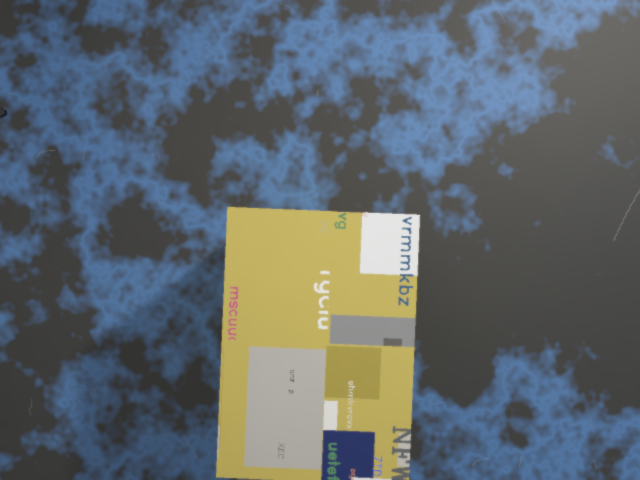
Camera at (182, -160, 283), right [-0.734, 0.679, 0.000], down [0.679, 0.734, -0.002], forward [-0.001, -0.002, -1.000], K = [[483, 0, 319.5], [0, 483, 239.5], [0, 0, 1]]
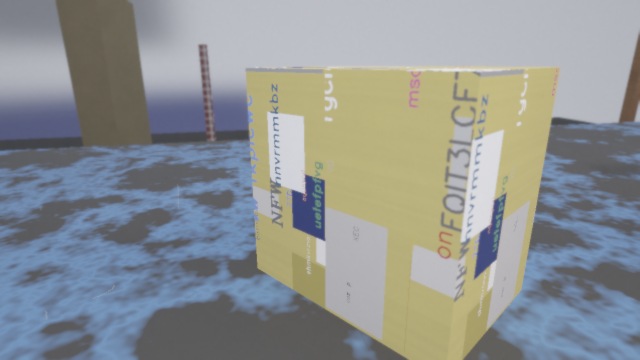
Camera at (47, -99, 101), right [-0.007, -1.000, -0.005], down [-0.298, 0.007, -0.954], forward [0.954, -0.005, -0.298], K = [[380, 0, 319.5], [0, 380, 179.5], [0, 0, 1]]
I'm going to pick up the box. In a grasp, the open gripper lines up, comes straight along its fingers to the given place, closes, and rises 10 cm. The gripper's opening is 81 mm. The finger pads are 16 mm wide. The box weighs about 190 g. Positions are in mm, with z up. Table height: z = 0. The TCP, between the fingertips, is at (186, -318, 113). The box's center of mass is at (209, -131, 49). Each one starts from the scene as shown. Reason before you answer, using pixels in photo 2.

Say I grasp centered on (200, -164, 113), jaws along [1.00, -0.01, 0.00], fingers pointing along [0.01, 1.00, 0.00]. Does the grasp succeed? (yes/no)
Open fingertips: (551, 16) and (453, 35)
Their height above the table: 113 mm
Way in: clear.
Between the pads: nothing. They close 6 mm to the side of it.
Answer: no

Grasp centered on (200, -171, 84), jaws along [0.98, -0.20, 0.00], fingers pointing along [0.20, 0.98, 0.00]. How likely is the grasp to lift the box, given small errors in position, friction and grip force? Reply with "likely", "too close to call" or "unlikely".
Open fingertips: (530, 119) and (477, 96)
Their height above the table: 84 mm
Way in: clear.
The fingers overlap it by 22 mm from their tips.
They meet a corner or a slope.
That's too steep for friction to hold.
Answer: unlikely
